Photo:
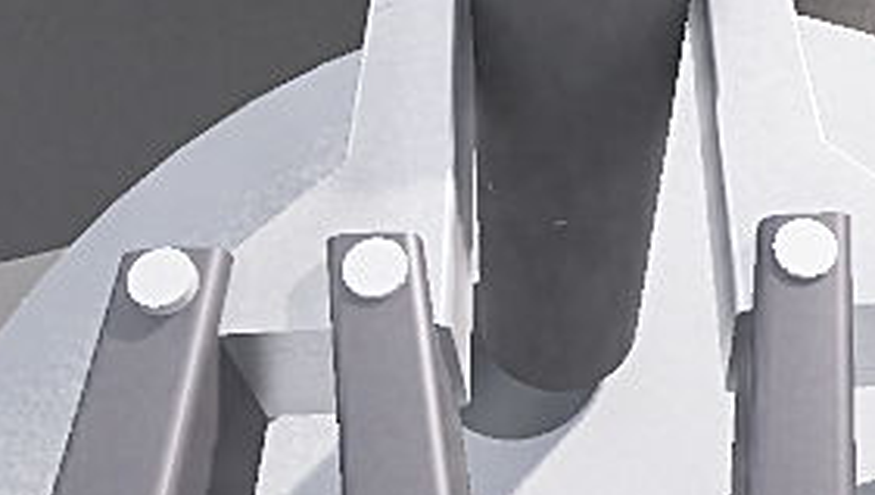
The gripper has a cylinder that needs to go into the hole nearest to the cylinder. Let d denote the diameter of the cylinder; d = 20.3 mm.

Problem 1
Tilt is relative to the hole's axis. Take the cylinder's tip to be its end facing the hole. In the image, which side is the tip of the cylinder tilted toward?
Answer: Left
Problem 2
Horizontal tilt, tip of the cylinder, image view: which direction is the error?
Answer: Left
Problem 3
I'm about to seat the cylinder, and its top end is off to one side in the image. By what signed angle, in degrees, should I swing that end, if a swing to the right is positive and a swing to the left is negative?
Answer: -5°
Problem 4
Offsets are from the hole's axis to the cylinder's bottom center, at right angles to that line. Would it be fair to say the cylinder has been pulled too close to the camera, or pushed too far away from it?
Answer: pushed
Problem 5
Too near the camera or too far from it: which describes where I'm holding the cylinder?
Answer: Too far from it.
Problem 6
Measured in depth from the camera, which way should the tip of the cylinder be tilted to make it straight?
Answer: Away from the camera
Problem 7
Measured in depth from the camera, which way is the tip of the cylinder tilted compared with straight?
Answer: Toward the camera
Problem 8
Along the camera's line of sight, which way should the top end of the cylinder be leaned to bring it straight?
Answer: Toward the camera
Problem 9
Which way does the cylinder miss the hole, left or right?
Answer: right
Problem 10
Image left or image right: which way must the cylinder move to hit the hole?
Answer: Image left
